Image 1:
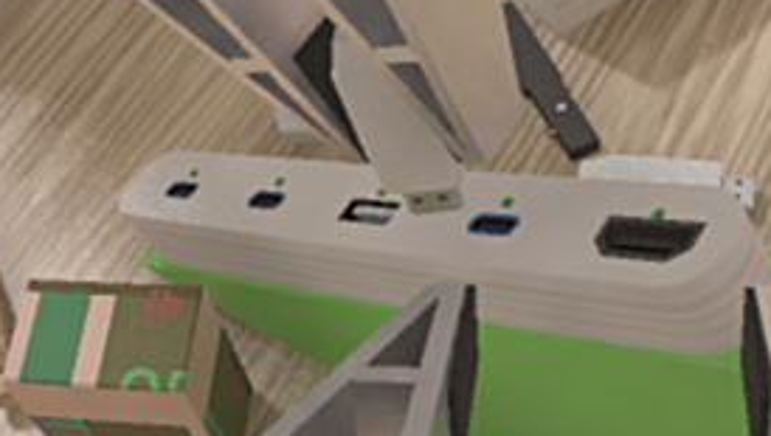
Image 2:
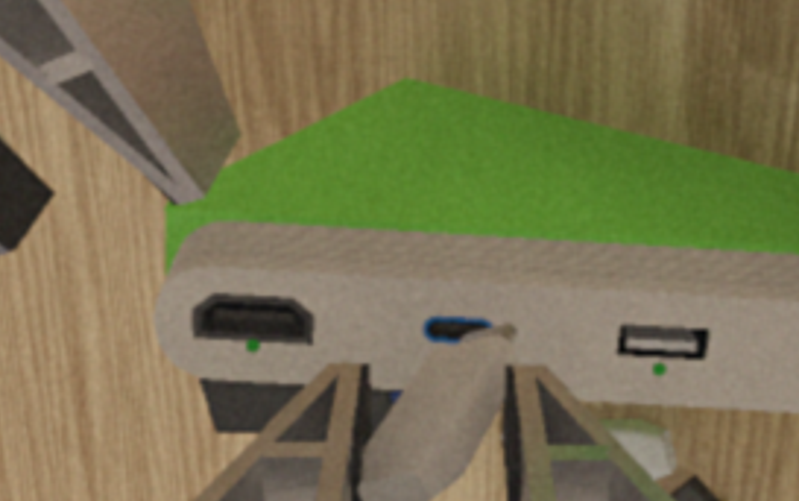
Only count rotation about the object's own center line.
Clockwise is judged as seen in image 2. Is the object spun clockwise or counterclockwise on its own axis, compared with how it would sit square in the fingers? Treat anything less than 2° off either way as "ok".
Counterclockwise

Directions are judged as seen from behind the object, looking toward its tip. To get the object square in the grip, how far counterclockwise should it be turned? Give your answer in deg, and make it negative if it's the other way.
-26

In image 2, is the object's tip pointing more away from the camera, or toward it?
Away

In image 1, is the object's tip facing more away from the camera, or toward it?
Away

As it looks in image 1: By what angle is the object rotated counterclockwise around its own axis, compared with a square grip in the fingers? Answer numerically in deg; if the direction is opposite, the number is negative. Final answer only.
+26
